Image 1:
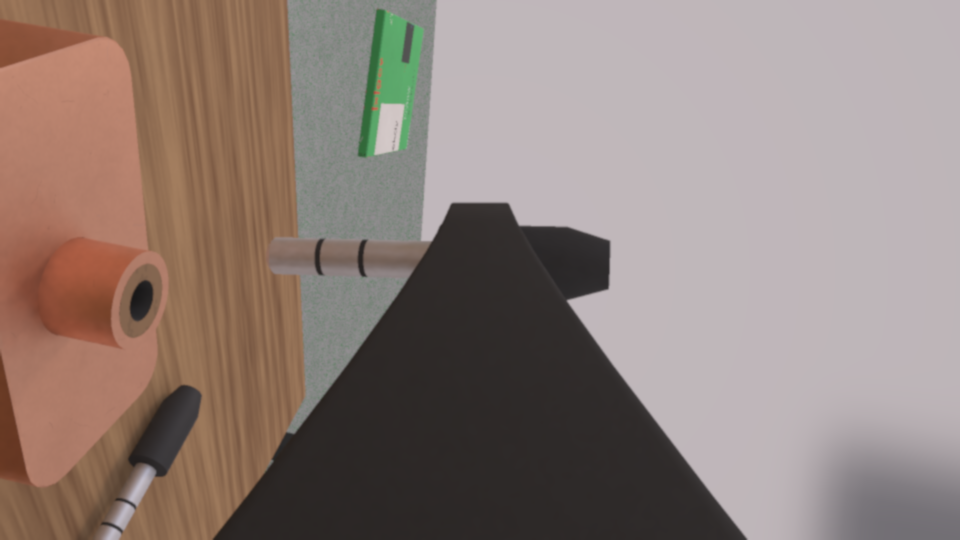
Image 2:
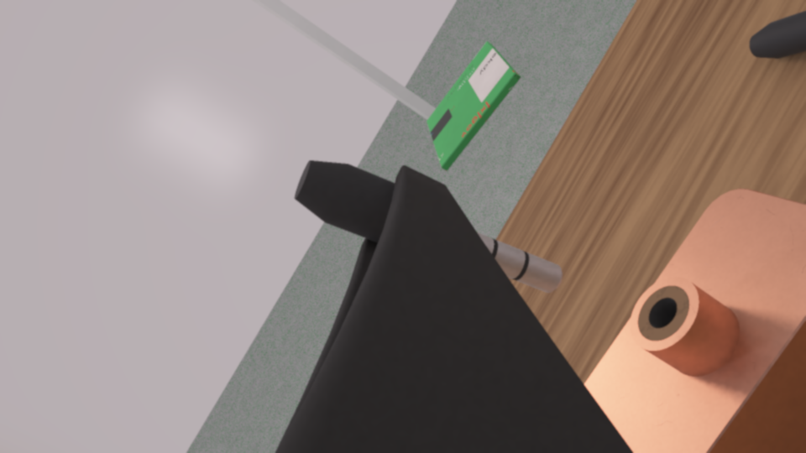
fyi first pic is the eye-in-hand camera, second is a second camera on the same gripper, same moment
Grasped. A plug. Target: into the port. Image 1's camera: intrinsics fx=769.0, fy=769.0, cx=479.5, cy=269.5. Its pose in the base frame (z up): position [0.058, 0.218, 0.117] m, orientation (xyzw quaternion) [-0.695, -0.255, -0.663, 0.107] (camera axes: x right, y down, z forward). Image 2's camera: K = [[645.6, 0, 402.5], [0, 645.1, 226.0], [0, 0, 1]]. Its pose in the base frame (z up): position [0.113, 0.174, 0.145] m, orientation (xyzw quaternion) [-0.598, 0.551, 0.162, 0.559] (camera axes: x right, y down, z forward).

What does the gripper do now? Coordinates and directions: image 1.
Tilt the plug's back end 9° down in the image and 4° away from the camera, pivoting on its tip. Shift the plug 11.8 mm down in the image and 6.3 mm towards the camera. Then guide it straight in.
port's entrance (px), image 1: (141, 300)
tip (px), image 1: (271, 255)
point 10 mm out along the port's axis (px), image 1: (198, 312)
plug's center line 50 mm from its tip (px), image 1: (561, 263)
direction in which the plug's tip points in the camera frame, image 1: [-0.99, -0.03, 0.15]
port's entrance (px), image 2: (662, 312)
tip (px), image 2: (556, 280)
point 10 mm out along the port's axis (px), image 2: (628, 290)
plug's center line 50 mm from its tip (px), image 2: (340, 194)
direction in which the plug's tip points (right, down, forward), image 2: [0.89, 0.35, 0.28]
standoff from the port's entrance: 17.6 mm
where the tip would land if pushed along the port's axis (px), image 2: (614, 316)
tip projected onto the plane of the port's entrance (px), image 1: (175, 236)
